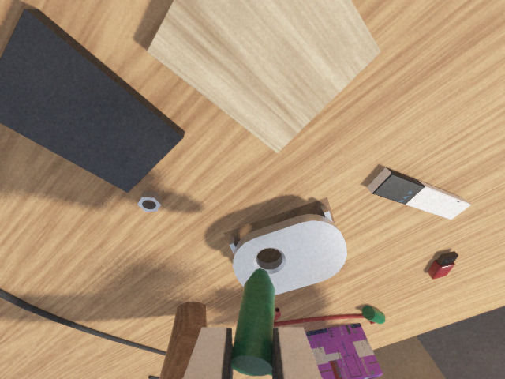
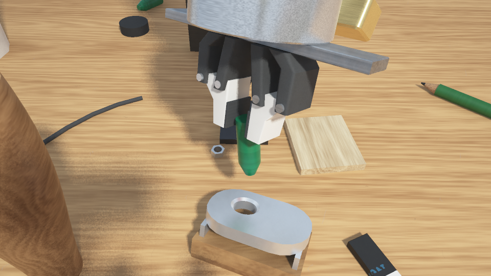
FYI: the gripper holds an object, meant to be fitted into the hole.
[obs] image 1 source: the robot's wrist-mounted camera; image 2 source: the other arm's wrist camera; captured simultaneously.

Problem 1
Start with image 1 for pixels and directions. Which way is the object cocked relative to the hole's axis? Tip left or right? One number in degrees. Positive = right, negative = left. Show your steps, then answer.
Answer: Tip at (260, 273)
30 mm back along its center line: (253, 341)
If it were straight, that would be at (263, 333)
The difference has a component of 11.3 px left
At about 2.78 px/mm, that's 11.3 / 2.78 = 4.1 mm
Its rear end leans asin(4.1 / 30) = 8° that way, so its tip points right
Answer: 8
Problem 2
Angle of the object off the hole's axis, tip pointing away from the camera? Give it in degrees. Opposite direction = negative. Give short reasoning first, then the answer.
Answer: Tip at (260, 273)
30 mm back along its center line: (253, 341)
If it were straight, that would be at (263, 333)
The difference has a component of 8.6 px away from the camera
At about 1.95 px/mm, that's 8.6 / 1.95 = 4.4 mm
Its rear end leans asin(4.4 / 30) = 8° that way, so its tip points towards the camera
Answer: -8
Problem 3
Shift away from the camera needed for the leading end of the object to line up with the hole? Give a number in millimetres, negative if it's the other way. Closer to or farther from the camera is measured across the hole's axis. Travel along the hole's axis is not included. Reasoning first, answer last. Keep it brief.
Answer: Image 1: tip at (260, 273), hole at (269, 261)
Image 2: tip at (250, 172), hole at (245, 205)
Let g be the gap along the axis, d the offset away from image 1's camera, and s the offset to the right in image 1
s ≈ -5.1 mm
In image 1 it looks 5.3 mm out along the axis: 0.63 g + 0.78 d + 0.02 s = 5.3
In image 2 it looks 20.7 mm out along the axis: 0.83 g - 0.49 d - 0.28 s = 20.7
Solving: g = 18.5 mm, d = -8.0 mm
Answer: 8.0
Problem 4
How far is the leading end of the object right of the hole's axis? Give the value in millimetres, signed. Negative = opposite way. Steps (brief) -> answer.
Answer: Tip at (260, 273), hole at (269, 261)
Gap along the axis ≈ 18.6 mm
Pushed straight in, it lands at (259, 250)
Its miss has a component of 9.0 px left
Scale that way ≈ 1.76 px/mm
Offset = 9.0 / 1.76 = 5.1 mm
Answer: -5.1
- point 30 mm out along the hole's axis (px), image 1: (274, 305)
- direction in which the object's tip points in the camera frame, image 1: [0.12, -0.49, 0.86]
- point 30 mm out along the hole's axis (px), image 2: (252, 164)
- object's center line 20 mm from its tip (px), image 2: (248, 145)
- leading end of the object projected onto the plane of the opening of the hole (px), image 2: (246, 197)
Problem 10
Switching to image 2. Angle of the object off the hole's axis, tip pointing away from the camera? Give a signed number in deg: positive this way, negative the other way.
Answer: 4
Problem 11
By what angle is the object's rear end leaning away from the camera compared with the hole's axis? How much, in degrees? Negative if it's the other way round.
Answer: -4
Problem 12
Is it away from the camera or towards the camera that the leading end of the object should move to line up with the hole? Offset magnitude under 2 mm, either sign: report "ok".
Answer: towards
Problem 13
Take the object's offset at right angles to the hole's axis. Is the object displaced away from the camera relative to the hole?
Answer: Yes
